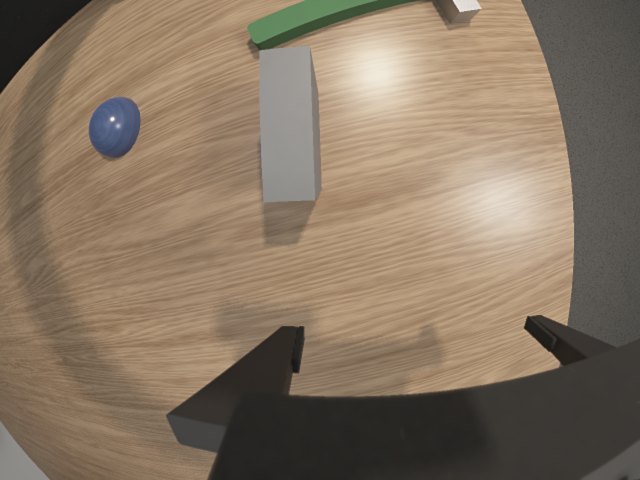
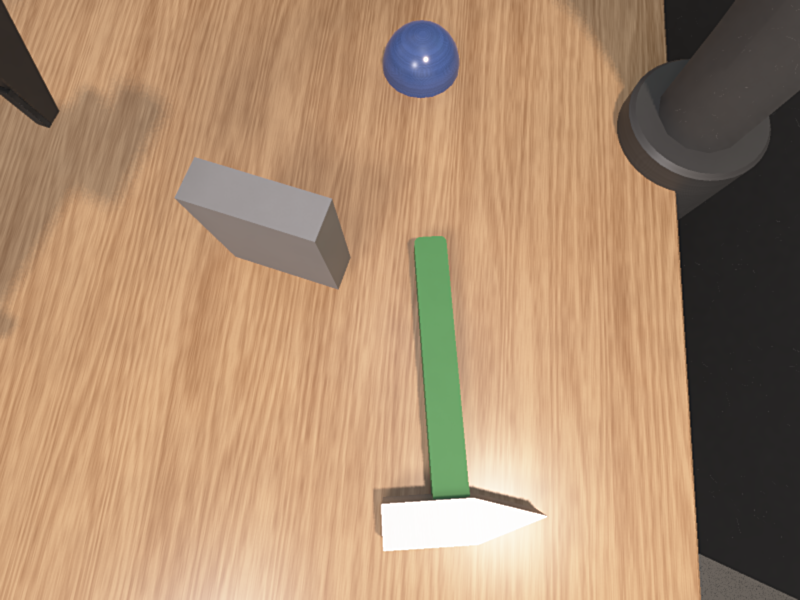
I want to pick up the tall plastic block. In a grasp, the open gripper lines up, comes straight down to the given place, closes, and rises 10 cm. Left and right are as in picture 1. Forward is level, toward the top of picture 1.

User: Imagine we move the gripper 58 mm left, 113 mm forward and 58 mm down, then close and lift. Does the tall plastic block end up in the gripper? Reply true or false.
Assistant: true
